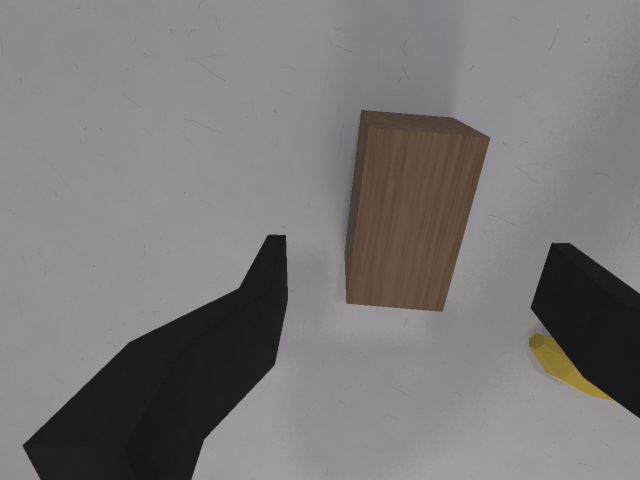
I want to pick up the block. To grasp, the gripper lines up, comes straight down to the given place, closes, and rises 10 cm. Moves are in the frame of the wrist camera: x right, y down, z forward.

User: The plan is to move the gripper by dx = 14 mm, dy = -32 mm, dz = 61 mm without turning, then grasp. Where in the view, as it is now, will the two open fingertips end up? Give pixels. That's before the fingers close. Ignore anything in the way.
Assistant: (328, 192) and (493, 196)

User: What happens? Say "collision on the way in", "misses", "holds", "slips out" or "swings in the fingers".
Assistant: holds

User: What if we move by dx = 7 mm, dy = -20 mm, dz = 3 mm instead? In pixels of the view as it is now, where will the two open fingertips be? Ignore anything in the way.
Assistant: (309, 206) and (557, 212)

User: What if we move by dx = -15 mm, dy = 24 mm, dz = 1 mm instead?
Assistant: (238, 345) and (488, 355)

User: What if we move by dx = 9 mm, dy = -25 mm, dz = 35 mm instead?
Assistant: (316, 201) and (510, 206)

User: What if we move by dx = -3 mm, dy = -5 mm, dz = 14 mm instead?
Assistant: (283, 250) and (509, 257)
